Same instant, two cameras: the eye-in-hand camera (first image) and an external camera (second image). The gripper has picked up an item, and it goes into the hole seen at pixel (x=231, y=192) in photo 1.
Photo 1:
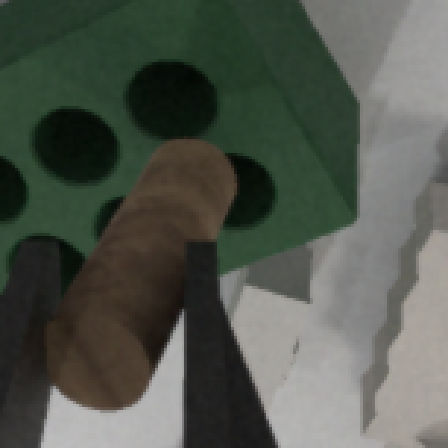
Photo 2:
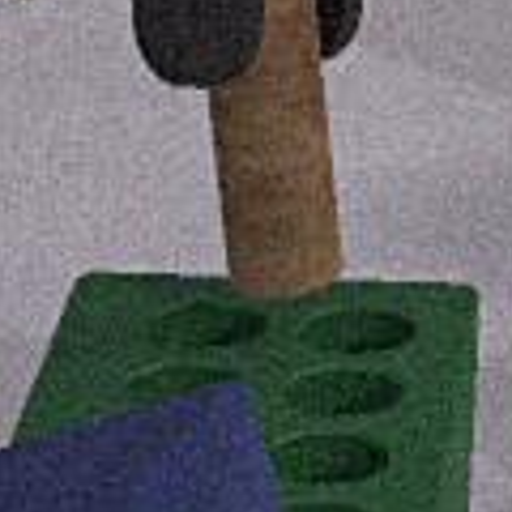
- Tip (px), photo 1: [192, 179]
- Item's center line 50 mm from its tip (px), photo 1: [94, 360]
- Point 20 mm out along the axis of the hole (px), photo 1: [218, 260]
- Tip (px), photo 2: [286, 272]
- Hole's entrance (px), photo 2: [357, 328]
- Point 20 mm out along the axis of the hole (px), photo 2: [362, 198]
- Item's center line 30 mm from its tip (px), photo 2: [264, 80]
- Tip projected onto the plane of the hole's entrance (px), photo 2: [284, 328]
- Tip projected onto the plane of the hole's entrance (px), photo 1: [198, 152]

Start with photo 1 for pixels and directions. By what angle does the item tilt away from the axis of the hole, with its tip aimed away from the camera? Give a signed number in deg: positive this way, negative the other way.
3

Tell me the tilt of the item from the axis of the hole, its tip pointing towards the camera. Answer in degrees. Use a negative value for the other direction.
-3

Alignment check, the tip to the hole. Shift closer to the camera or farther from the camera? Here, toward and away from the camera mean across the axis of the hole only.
Farther

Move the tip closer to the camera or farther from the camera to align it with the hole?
Farther

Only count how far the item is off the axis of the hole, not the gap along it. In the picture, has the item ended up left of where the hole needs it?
Yes

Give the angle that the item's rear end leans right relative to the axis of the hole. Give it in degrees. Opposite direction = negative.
-7
